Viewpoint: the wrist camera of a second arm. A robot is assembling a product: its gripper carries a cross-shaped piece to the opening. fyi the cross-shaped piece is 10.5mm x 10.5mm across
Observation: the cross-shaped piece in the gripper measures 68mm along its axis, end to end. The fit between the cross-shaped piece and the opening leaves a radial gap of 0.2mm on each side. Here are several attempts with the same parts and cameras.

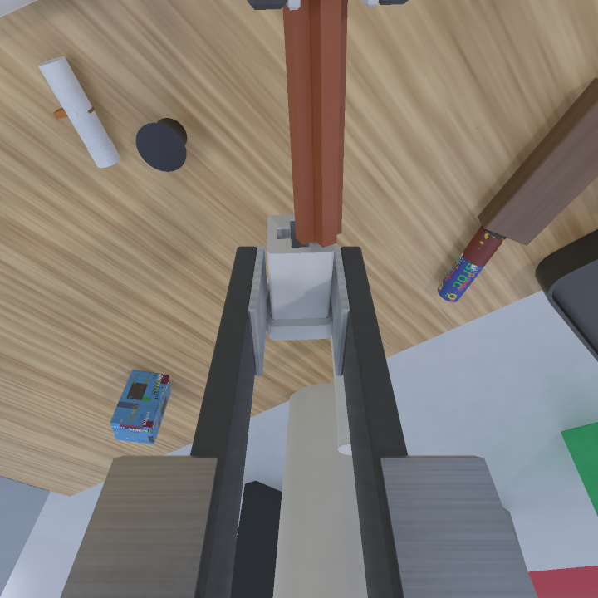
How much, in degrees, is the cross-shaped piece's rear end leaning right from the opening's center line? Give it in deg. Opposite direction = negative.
-3
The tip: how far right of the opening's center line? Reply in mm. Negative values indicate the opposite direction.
+4.8
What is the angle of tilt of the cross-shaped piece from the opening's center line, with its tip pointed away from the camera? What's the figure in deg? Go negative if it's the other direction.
-7
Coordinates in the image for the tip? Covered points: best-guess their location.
[318, 235]
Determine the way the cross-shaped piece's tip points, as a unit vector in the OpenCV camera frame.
[0.04, 0.78, 0.63]

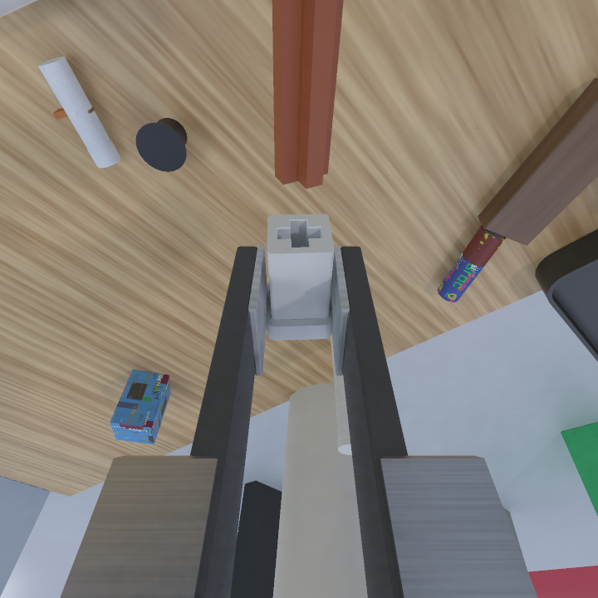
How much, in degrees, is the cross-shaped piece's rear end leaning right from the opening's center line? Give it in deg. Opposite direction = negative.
+1
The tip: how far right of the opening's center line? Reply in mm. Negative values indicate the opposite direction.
+0.4
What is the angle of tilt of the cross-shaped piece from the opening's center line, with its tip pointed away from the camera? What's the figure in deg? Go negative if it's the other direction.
0
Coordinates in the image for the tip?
[301, 174]
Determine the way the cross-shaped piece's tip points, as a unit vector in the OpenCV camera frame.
[-0.03, 0.69, 0.72]

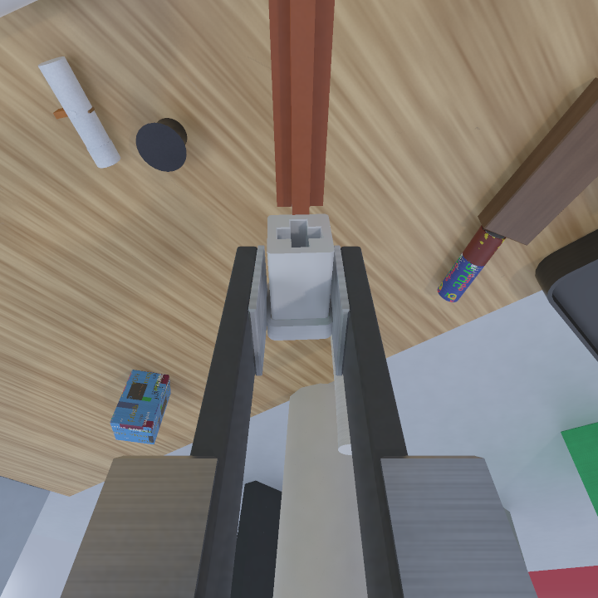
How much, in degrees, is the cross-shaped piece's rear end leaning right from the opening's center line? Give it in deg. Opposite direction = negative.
0
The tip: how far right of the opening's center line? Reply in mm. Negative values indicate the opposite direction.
0.0
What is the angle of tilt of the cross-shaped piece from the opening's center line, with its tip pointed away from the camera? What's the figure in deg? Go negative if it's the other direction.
0
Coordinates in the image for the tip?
[299, 201]
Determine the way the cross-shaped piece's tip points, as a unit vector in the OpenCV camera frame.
[-0.01, 0.70, 0.72]

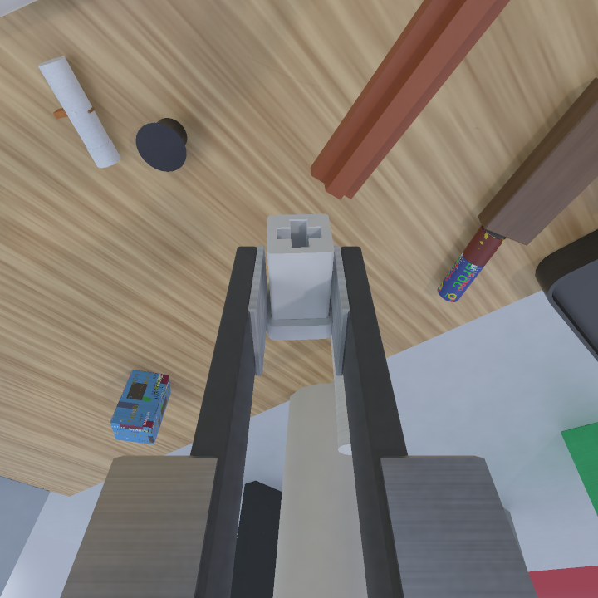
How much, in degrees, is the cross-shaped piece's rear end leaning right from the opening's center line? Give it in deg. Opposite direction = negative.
+32
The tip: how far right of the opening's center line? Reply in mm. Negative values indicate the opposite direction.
+6.8
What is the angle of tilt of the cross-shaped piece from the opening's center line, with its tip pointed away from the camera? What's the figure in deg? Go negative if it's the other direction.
-5
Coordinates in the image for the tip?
[330, 183]
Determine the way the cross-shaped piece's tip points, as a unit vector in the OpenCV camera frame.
[-0.54, 0.62, 0.57]

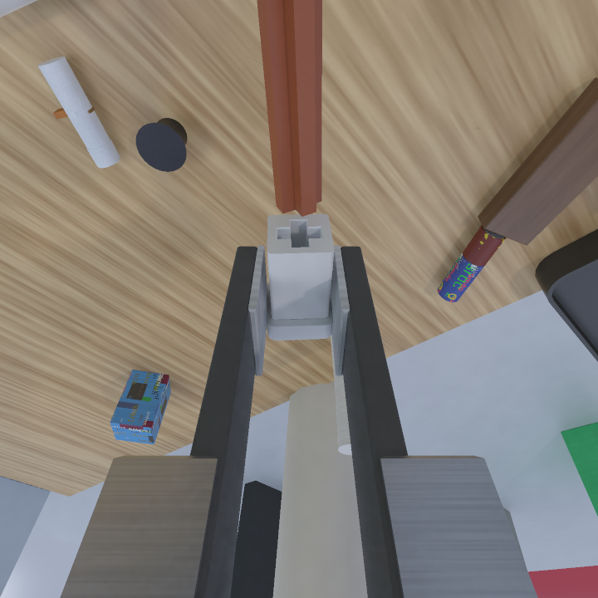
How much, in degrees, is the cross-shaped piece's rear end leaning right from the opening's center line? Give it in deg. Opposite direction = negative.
-3
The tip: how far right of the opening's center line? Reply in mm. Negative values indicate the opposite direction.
-0.1
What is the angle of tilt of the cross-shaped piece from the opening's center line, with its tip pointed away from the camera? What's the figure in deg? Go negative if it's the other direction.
0
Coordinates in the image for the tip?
[299, 203]
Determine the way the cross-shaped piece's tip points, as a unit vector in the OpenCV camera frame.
[0.04, 0.69, 0.72]

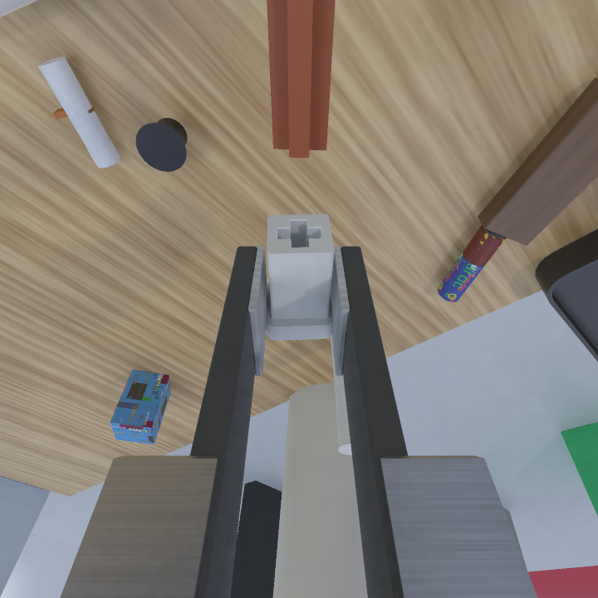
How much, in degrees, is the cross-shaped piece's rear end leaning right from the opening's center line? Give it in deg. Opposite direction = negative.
0
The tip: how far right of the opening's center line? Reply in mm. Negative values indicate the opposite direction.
0.0
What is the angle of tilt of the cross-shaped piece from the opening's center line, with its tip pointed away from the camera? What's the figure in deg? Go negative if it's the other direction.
0
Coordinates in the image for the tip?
[300, 145]
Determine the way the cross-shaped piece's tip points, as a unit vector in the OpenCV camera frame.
[-0.01, 0.70, 0.72]
